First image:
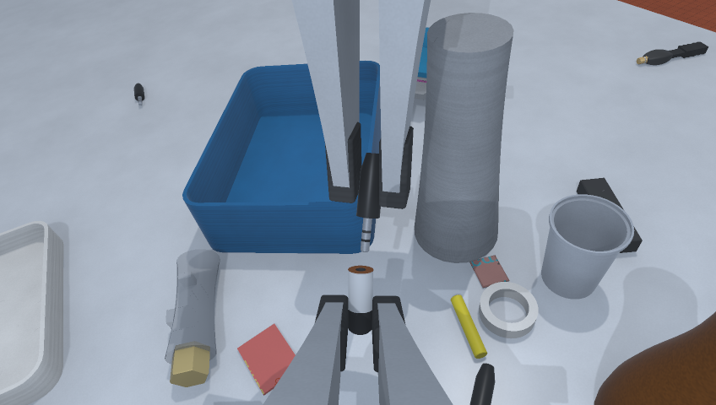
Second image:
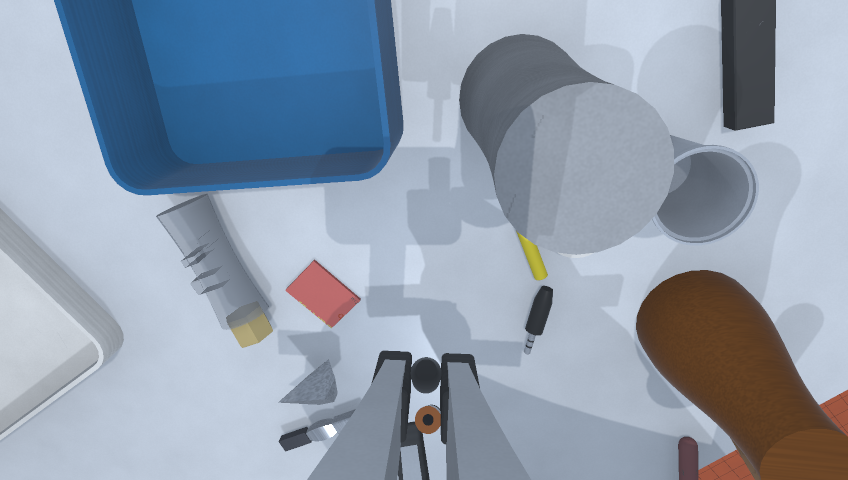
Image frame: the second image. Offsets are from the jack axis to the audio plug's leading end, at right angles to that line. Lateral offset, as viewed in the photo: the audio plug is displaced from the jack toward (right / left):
Left
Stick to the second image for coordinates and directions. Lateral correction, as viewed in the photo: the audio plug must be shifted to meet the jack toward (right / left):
Right
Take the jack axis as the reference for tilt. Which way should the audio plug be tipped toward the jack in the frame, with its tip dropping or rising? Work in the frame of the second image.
rising
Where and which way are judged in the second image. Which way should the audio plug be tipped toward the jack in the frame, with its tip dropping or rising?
rising
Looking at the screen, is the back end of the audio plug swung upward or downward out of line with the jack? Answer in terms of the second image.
upward
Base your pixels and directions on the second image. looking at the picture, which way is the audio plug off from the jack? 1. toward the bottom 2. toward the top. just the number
2
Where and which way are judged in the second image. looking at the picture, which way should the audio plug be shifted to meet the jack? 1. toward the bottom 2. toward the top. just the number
1
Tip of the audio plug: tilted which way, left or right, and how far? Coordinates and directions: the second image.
3.8° to the left
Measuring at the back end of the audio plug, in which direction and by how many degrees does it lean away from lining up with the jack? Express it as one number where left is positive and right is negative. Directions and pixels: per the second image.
-3.8°
